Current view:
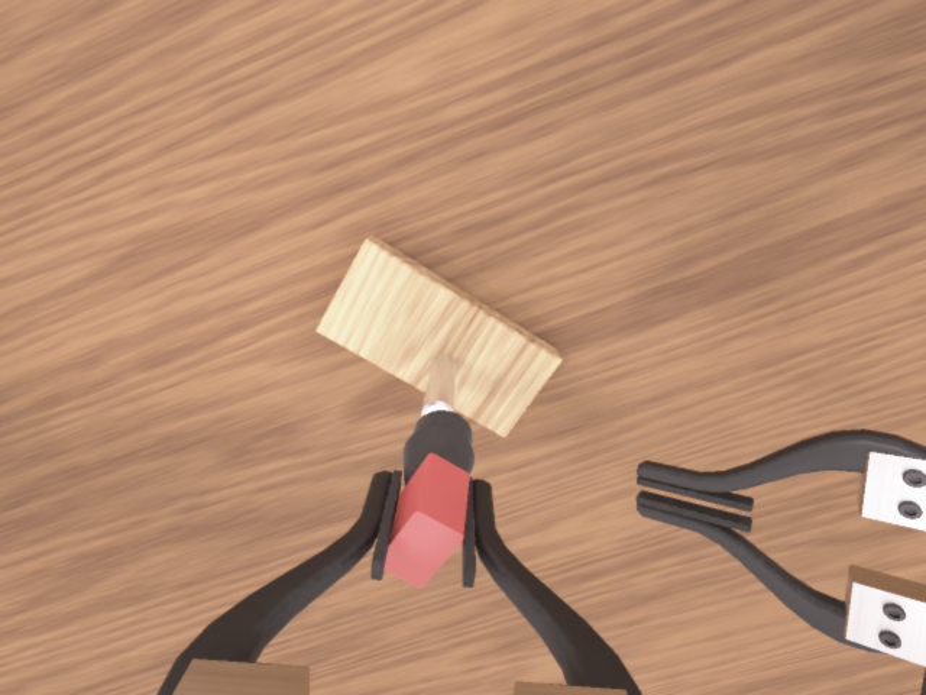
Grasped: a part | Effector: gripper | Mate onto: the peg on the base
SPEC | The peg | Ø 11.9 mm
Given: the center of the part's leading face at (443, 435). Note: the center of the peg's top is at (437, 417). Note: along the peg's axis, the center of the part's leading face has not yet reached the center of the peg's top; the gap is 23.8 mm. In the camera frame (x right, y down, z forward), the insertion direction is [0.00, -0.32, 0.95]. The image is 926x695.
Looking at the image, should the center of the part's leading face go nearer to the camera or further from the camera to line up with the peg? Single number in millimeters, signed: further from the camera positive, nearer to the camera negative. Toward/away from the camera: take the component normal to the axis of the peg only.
6.3
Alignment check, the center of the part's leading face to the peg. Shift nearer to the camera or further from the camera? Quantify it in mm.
further, 6.3 mm
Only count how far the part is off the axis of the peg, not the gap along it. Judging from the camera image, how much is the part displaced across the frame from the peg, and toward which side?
2.4 mm toward the right
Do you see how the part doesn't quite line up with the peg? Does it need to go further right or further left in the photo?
It needs to go further left.
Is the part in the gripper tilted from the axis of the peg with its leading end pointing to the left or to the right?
right
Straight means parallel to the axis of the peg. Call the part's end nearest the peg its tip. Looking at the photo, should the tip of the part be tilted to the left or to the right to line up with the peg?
To the left.
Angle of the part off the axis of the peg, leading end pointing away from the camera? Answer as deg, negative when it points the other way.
-4
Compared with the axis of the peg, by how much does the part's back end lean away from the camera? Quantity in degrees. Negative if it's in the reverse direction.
4
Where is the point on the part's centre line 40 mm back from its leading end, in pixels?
(423, 531)
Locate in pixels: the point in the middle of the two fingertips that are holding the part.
(432, 480)
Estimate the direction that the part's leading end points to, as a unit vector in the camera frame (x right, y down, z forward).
[0.08, -0.37, 0.93]
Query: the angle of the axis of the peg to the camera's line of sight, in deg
27°
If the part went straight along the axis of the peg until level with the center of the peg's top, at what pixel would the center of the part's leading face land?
(445, 401)
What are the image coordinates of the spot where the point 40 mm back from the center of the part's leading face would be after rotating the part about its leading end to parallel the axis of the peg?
(436, 523)
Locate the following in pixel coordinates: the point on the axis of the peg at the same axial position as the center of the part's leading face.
(433, 452)
